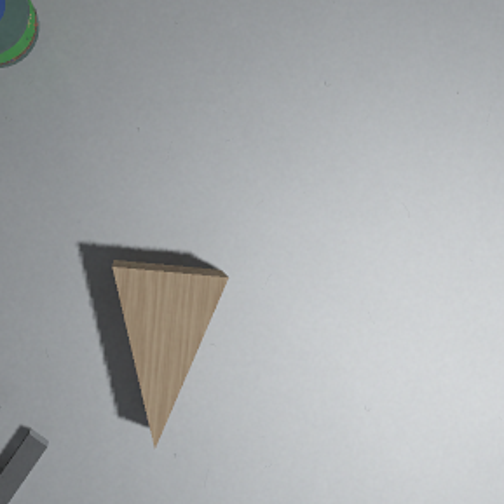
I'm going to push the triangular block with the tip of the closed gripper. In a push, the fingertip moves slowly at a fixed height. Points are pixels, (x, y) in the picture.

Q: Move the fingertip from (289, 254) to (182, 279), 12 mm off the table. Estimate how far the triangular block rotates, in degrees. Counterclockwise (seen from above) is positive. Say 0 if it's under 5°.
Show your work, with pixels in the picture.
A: In the picture, it goes mostly left.
The center of mass is at (164, 325).
The push's line passes above the center of mass.
Pushing left, above the center of mass, turns it counterclockwise.
Answer: 19
